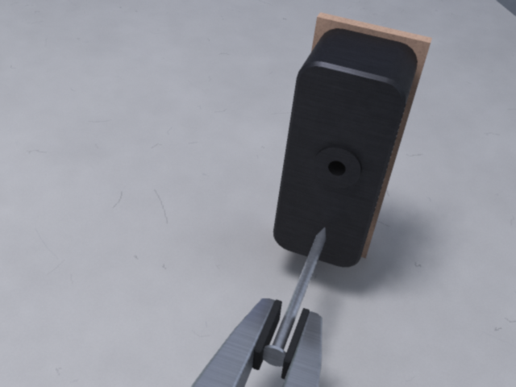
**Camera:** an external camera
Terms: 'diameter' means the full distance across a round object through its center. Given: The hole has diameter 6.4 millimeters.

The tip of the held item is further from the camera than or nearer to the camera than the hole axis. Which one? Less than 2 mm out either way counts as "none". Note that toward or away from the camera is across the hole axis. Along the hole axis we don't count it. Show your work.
Tip at (324, 228), hole at (336, 168)
Gap along the axis ≈ 0.2 mm
Pushed straight in, it lands at (324, 227)
Its miss has a component of 59.7 px further from the camera
Scale that way ≈ 2.05 px/mm
Offset = 59.7 / 2.05 = 29.1 mm
Answer: Further
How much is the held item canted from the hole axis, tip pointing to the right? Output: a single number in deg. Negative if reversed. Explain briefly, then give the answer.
Tip at (324, 228)
50 mm back along its center line: (287, 322)
If it were straight, that would be at (287, 322)
The difference has a component of 0.0 px to the right
At about 3.06 px/mm, that's 0.0 / 3.06 = 0.0 mm
Its back end leans asin(0.0 / 50) = 0° that way
Answer: 0
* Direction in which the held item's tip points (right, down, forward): [0.33, -0.58, 0.74]
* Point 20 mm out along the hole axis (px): (323, 200)
